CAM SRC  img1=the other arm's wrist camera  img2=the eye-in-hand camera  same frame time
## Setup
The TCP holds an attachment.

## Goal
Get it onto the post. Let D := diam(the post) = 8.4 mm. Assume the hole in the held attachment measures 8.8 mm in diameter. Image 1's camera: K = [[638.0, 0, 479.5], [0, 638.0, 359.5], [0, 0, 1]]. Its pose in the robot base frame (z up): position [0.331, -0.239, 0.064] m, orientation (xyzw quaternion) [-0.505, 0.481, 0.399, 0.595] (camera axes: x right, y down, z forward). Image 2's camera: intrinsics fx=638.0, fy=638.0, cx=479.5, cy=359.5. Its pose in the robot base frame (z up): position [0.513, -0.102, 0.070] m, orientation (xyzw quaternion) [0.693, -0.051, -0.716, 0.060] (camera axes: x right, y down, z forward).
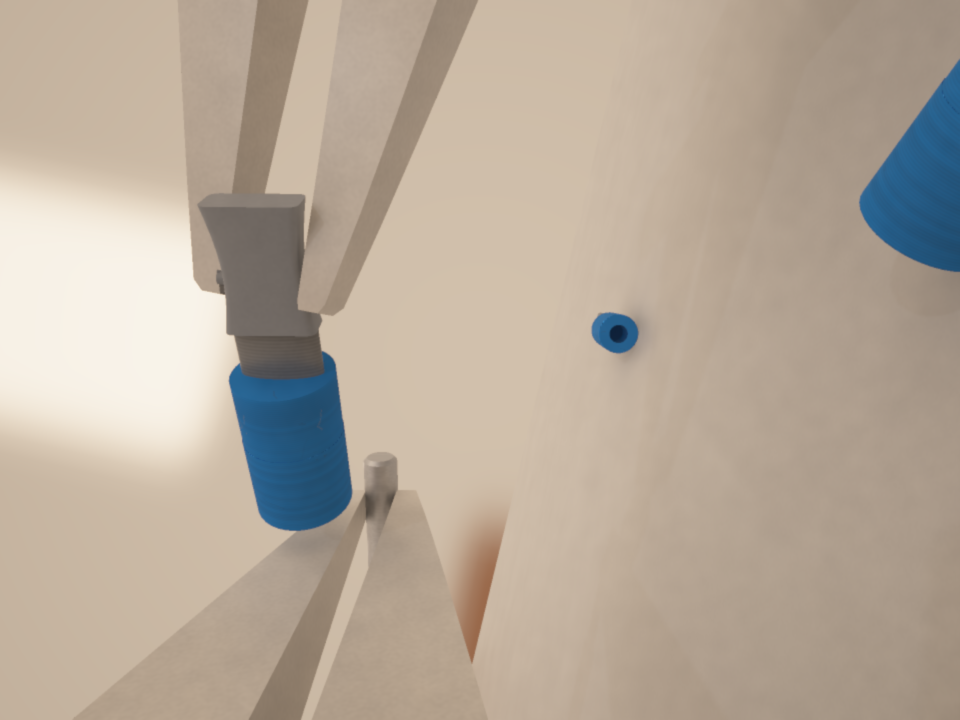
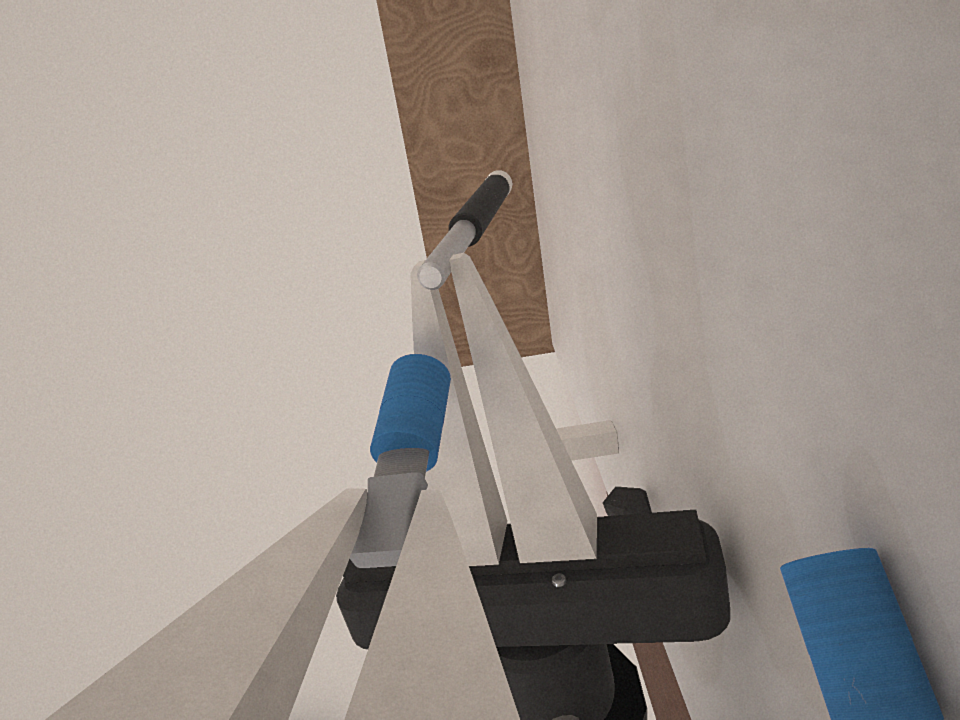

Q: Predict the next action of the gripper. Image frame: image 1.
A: Swing the attachment's rear end 3.4° right and 17.5° to the far side, pivoting on its leading end. Move the attachment 16.8 mm right and 26.1 mm to the far side. Then guide it straight on.
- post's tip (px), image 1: [380, 456]
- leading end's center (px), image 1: [305, 497]
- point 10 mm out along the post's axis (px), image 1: [378, 418]
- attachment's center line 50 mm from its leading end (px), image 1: [265, 270]
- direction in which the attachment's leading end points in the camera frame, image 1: [-0.01, 0.85, 0.52]
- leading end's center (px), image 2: [420, 375]
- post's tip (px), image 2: [430, 277]
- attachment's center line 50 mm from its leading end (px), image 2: [390, 516]
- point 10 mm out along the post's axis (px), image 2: [421, 289]
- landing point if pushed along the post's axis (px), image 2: [422, 371]
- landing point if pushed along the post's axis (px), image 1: [306, 510]
